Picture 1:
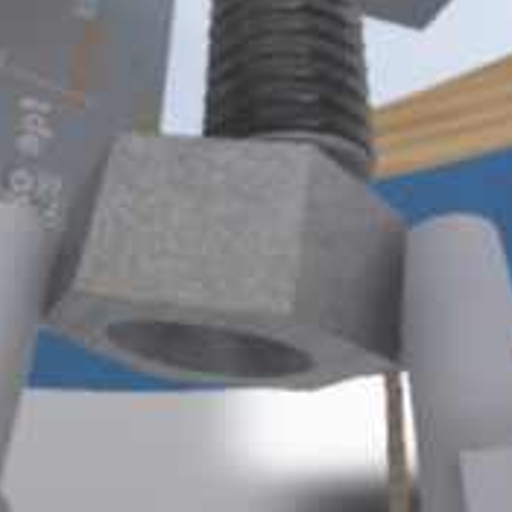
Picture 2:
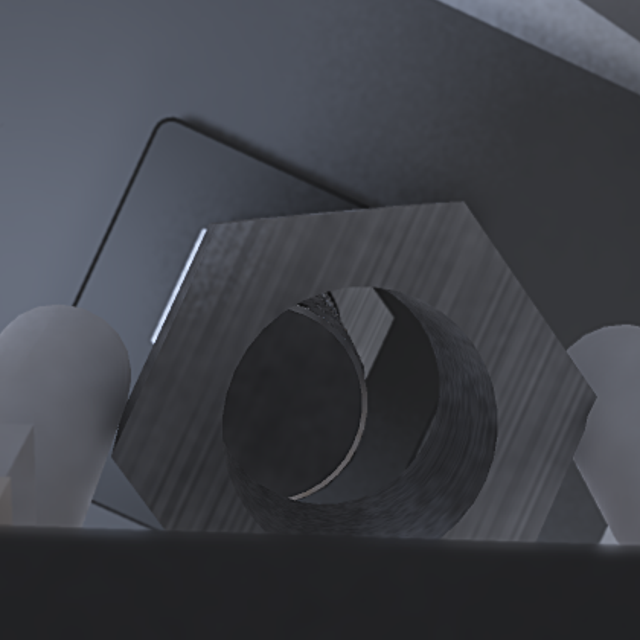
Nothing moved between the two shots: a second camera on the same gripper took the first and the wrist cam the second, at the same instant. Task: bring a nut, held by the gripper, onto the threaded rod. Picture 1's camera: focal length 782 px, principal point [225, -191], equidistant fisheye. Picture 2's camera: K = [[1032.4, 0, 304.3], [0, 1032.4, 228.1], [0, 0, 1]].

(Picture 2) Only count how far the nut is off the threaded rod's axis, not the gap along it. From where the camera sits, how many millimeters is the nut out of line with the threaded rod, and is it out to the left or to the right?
6 mm, to the right
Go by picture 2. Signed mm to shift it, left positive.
6 mm
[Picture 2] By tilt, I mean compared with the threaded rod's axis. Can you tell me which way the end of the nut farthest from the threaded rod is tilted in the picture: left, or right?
Right
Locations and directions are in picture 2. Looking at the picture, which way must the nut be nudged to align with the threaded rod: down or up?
Down
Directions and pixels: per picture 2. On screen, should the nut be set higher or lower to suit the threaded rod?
lower
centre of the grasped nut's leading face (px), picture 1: [234, 208]
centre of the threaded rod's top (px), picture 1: [287, 184]
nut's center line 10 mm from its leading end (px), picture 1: [220, 291]
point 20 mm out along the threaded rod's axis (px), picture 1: [287, 358]
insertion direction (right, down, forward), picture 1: [0.04, -0.58, 0.81]
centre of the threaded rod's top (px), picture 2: [264, 403]
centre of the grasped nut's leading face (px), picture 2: [327, 389]
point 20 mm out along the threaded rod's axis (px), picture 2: [259, 454]
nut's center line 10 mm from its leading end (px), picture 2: [346, 409]
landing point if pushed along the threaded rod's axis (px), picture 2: [326, 385]
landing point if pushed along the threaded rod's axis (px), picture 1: [235, 191]
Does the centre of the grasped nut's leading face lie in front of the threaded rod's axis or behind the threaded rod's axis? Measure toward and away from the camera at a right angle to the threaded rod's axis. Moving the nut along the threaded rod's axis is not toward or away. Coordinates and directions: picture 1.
behind
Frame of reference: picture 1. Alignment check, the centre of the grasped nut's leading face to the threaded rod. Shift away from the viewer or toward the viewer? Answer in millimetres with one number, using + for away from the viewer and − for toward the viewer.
-2
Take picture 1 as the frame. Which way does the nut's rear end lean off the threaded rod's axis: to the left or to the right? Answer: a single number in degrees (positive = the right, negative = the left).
-6
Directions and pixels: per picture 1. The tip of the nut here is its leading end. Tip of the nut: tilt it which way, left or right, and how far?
6° to the left
